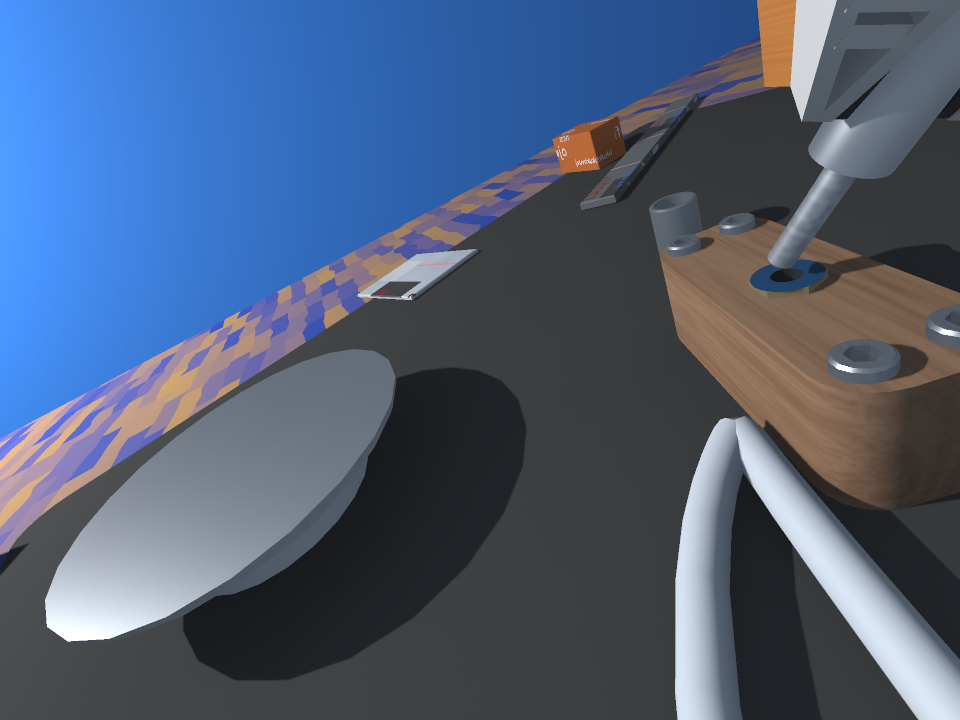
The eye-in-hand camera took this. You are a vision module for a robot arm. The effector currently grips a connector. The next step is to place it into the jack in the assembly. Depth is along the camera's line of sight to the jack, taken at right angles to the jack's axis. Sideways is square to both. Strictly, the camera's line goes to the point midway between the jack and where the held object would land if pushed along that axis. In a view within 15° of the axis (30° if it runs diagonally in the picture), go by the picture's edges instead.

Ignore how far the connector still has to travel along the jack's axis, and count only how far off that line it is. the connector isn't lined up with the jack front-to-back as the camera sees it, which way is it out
forward, toward the camera
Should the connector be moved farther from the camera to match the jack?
Yes
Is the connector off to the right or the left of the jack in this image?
The left
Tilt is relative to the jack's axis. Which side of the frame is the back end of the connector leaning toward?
Right
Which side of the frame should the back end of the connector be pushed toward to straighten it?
Left
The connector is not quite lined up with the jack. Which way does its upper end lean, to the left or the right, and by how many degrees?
To the right, 29°
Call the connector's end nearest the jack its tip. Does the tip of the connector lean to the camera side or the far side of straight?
It leans to the far side, by 13°.
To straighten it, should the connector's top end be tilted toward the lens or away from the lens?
Away from the lens, 13 degrees.
